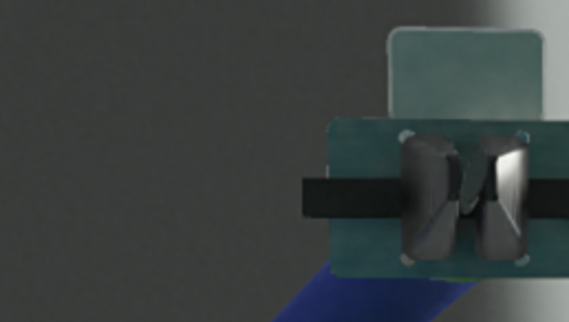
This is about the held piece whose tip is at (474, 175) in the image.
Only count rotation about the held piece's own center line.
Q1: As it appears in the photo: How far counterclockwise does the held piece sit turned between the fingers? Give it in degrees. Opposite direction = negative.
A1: -16
